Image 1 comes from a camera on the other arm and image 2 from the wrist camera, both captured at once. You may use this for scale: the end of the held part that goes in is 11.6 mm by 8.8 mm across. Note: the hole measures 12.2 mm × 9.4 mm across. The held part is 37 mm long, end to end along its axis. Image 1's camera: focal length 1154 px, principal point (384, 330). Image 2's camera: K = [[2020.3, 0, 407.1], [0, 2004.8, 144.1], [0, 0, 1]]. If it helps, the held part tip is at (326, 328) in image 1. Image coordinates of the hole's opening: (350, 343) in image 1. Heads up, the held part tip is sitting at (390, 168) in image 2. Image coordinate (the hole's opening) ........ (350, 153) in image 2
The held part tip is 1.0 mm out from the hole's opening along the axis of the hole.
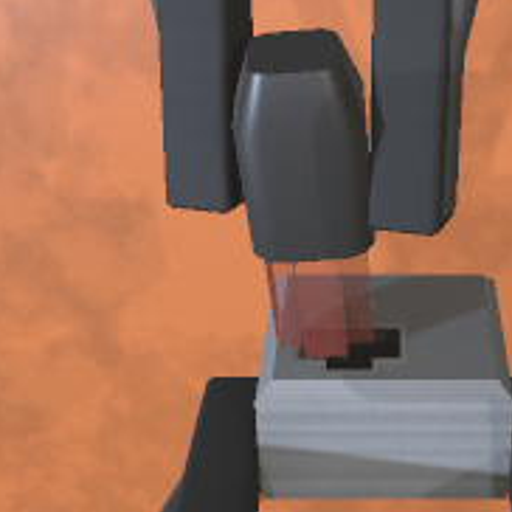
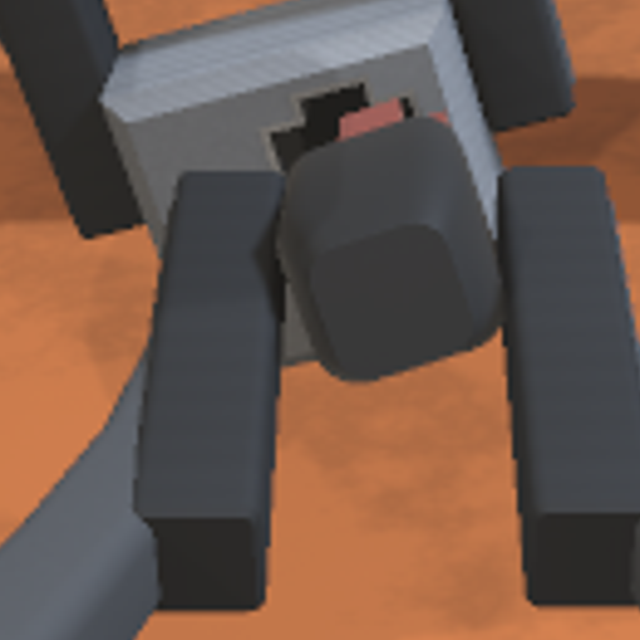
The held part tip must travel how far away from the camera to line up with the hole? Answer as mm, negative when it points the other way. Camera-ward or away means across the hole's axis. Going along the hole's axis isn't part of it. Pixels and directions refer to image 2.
-0.7

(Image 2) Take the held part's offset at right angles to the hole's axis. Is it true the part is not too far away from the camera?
No

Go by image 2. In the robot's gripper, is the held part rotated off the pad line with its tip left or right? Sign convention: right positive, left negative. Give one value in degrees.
0

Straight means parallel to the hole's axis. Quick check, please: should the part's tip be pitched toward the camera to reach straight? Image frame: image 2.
Yes

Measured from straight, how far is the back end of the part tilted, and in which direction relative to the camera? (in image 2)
9°, toward the camera

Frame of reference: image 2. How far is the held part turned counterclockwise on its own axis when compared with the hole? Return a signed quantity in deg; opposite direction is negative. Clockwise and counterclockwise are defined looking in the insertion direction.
3

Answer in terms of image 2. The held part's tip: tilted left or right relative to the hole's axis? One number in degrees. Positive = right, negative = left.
0

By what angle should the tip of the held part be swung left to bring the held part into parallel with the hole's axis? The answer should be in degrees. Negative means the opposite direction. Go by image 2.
0

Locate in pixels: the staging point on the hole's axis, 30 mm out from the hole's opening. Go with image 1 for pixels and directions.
(346, 108)

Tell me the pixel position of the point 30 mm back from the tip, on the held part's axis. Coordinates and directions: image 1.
(300, 110)

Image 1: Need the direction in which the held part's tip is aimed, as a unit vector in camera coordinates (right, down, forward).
[0.06, 0.76, 0.64]

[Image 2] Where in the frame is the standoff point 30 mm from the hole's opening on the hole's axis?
(336, 315)

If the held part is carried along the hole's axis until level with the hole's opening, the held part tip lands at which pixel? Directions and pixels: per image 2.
(390, 163)

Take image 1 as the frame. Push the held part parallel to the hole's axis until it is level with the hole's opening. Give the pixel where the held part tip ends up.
(326, 335)
